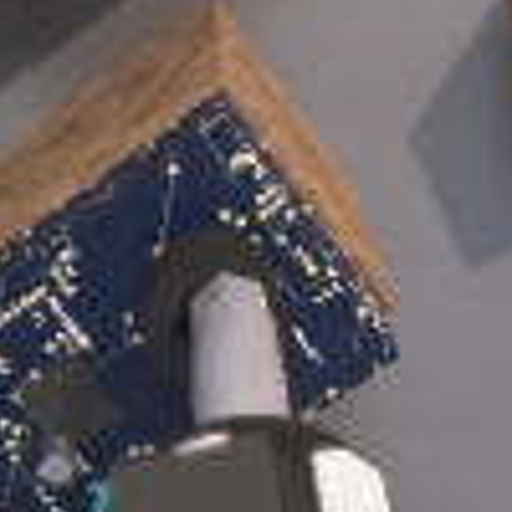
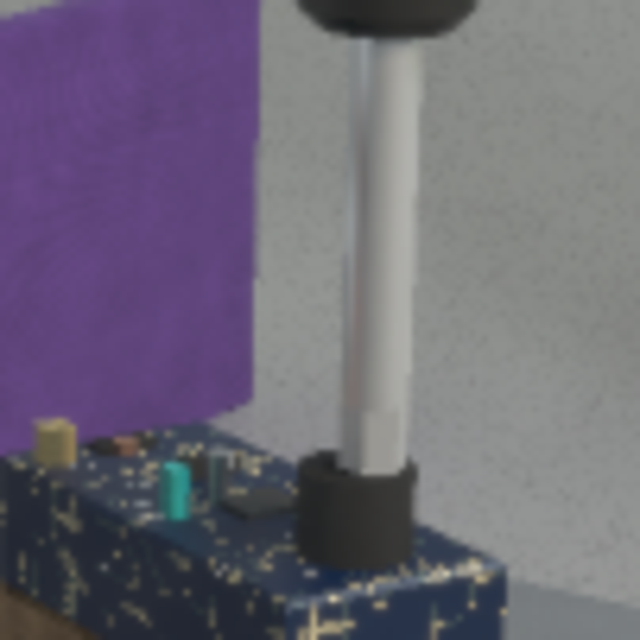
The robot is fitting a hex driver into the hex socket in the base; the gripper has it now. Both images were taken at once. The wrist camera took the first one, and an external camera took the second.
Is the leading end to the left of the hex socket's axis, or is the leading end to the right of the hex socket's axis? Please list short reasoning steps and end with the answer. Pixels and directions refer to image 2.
Leading end at (372, 469), hex socket at (356, 465)
Gap along the axis ≈ 0.1 mm
Pushed straight in, it lands at (372, 470)
Its miss has a component of 15.4 px right
Scale that way ≈ 7.13 px/mm
Offset = 15.4 / 7.13 = 2.2 mm
Final answer: right
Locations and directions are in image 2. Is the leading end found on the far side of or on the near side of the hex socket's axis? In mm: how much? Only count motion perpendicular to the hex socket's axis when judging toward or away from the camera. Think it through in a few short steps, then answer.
Image 2: leading end at (372, 469), hex socket at (356, 465)
Image 1: leading end at (231, 309), hex socket at (214, 326)
Let g be the gap along the axis, d the offset away from image 2's camera, and s the offset to the right in image 2
s ≈ 2.2 mm
In image 2 it looks -0.4 mm out along the axis: 0.95 g + 0.3 d = -0.4
In image 1 it looks 2.1 mm across the axis (right is positive): -1.0 d + 0.07 s = 2.1
Solving: g = 0.2 mm, d = -1.9 mm
Final answer: near side, 1.9 mm
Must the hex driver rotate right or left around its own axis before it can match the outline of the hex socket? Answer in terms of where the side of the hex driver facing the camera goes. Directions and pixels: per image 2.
right
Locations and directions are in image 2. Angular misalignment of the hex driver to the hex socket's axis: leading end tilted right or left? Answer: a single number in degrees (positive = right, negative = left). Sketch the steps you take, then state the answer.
Leading end at (372, 469)
50 mm back along its center line: (383, 121)
If it were straight, that would be at (383, 121)
The difference has a component of 0.0 px right
At about 7.34 px/mm, that's 0.0 / 7.34 = 0.0 mm
Its rear end leans asin(0.0 / 50) = 0° that way
Final answer: 0
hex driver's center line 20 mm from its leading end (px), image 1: (236, 367)
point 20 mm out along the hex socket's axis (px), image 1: (218, 385)
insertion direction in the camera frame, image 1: [0.01, -0.36, 0.93]
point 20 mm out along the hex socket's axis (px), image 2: (361, 329)
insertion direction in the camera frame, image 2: [0.00, 0.96, 0.29]
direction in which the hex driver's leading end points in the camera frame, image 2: [0.00, 0.96, 0.29]
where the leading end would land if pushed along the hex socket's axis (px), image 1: (231, 309)
